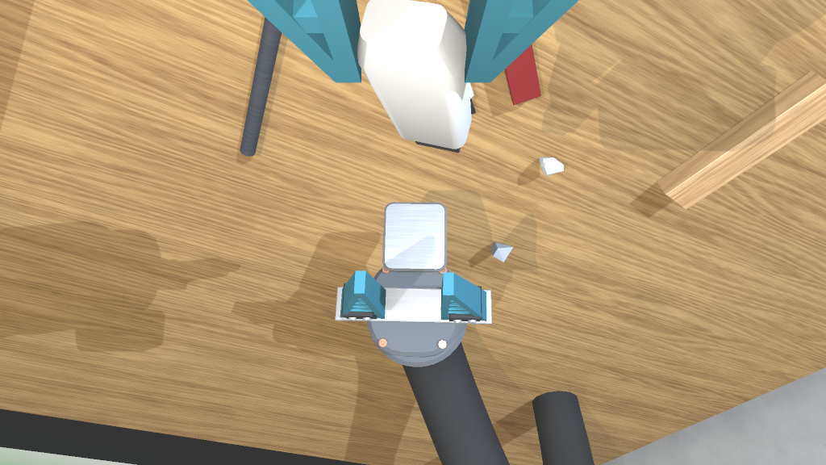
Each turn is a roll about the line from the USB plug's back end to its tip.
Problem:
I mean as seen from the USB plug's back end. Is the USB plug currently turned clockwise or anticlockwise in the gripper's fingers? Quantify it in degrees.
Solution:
Clockwise, 15 degrees
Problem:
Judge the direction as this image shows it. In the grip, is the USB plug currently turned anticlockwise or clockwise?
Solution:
Clockwise
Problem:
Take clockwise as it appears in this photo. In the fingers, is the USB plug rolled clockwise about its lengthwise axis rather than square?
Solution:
Yes
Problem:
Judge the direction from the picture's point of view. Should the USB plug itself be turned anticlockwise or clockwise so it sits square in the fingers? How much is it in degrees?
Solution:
Anticlockwise, 15 degrees
